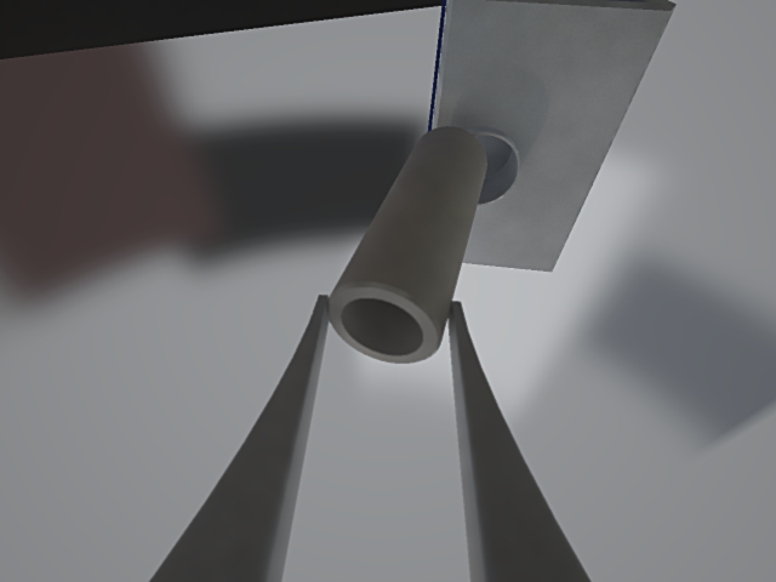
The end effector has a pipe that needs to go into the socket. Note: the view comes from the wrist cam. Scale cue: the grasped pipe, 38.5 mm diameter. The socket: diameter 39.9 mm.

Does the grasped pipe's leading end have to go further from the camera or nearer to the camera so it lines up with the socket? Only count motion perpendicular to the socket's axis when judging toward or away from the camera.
Further

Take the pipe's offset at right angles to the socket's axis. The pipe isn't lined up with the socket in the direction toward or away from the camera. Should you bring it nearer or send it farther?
Farther

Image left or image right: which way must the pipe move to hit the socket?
Image right

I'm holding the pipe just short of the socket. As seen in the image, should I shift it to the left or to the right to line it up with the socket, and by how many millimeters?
To the right, 15 mm
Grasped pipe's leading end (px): [448, 164]
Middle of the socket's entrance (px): [478, 172]
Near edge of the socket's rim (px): [477, 135]
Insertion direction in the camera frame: [0.12, -0.70, 0.70]
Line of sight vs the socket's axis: 29 deg
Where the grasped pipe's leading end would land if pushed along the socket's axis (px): [448, 158]
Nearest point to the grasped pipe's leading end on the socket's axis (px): [479, 178]
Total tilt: 11 deg
